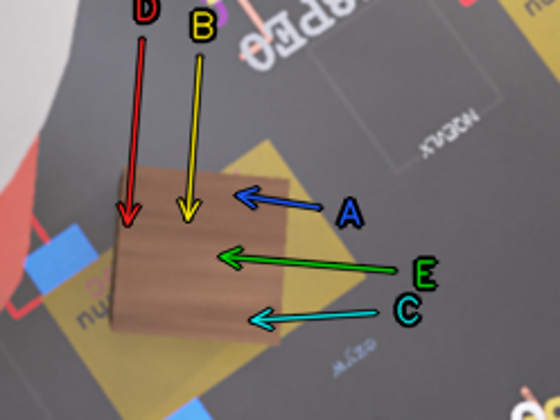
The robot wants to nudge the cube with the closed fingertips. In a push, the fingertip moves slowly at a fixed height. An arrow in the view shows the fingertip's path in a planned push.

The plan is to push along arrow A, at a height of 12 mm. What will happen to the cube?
It slides, and turns counterclockwise by about 15° (seen from above).
